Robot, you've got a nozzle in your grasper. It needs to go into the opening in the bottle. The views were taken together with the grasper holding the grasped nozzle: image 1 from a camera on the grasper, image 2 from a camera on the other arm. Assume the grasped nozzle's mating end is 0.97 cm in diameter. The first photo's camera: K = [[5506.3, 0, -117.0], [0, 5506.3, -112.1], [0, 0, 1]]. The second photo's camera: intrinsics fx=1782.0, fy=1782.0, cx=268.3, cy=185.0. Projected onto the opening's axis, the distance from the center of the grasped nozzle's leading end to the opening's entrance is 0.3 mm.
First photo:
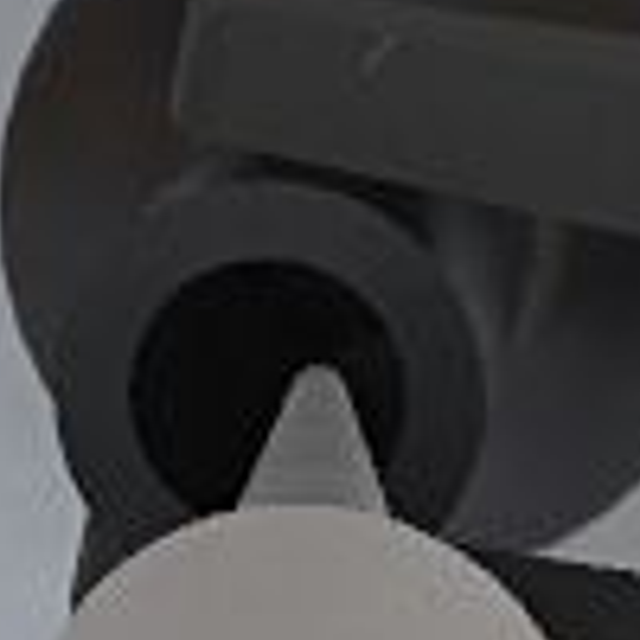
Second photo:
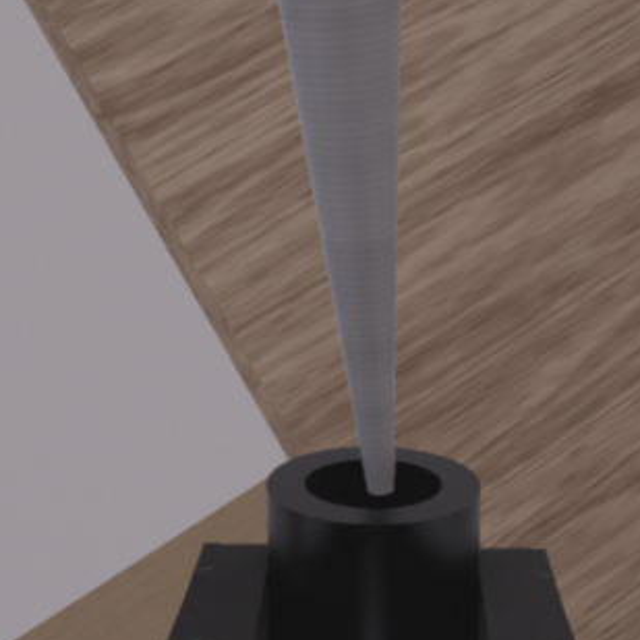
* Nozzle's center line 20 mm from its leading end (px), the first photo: (312, 539)
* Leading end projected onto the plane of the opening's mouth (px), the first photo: (319, 391)
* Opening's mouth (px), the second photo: (373, 483)
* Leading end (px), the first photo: (319, 392)
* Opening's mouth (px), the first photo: (267, 396)

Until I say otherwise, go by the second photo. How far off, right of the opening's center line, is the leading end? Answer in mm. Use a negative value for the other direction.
+0.6

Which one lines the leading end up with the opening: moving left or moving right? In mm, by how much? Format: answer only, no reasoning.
0.6 mm left
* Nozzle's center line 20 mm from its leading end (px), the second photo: (359, 234)

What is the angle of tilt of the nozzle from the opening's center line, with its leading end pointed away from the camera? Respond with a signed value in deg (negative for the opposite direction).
+5

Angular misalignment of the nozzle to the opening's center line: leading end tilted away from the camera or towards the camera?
Away
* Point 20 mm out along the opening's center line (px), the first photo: (215, 487)
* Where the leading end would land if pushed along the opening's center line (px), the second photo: (380, 492)
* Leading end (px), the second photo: (380, 489)
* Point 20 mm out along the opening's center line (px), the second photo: (373, 225)

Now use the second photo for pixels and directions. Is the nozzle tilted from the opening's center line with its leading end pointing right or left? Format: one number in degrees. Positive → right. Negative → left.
+5

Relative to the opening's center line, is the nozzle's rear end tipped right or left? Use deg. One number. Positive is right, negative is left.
-5
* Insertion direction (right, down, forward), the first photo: [0.16, -0.06, 0.99]

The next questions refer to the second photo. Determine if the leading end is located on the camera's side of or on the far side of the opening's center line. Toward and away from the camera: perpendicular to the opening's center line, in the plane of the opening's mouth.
Camera's side

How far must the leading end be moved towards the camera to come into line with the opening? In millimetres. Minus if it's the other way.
-1.9
